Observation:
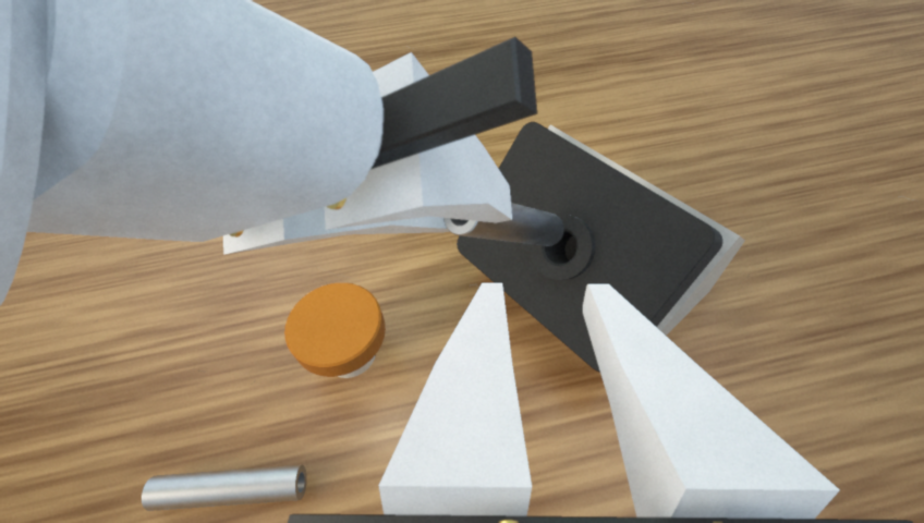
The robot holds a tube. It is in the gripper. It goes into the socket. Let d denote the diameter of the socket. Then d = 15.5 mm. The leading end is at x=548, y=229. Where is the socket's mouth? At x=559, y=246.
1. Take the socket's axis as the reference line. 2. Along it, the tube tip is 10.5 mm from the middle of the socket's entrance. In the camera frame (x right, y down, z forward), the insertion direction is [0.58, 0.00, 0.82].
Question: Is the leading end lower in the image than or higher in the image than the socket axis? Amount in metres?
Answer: Higher, 0.007 m
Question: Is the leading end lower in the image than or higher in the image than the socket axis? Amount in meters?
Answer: Higher, 0.007 m
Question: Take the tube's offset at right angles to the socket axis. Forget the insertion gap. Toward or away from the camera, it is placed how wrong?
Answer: Too far away from the camera
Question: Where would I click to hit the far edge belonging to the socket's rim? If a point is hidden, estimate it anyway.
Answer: x=543, y=244
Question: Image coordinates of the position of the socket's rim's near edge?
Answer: x=575, y=249
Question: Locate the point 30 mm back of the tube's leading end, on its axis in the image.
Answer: x=515, y=223
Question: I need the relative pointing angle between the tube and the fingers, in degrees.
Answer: 0.3°
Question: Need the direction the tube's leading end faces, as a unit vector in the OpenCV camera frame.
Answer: [0.58, 0.00, 0.82]
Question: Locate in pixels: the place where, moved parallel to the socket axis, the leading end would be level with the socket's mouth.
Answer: x=558, y=231
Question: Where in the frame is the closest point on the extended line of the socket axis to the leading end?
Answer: x=549, y=245
